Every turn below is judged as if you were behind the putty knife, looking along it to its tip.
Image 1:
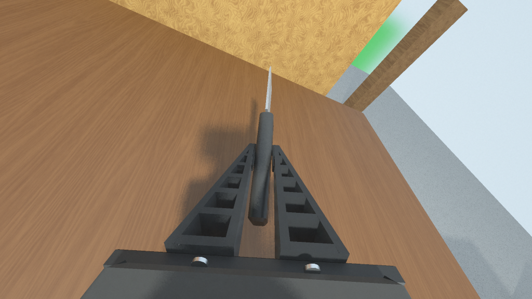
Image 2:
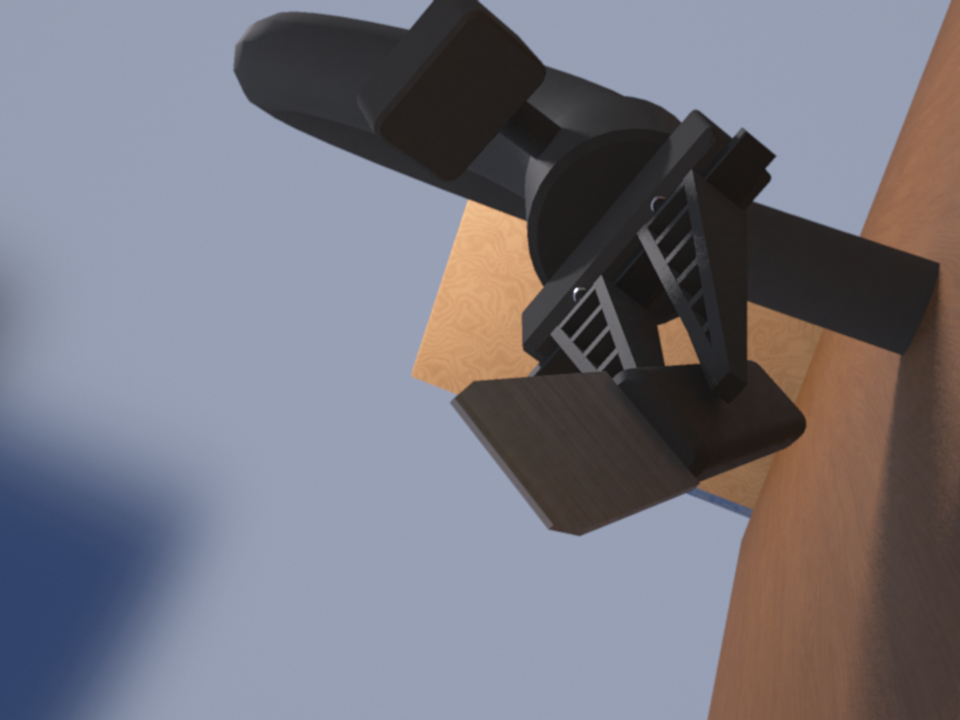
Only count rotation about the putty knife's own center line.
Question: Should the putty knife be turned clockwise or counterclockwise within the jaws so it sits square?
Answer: Clockwise
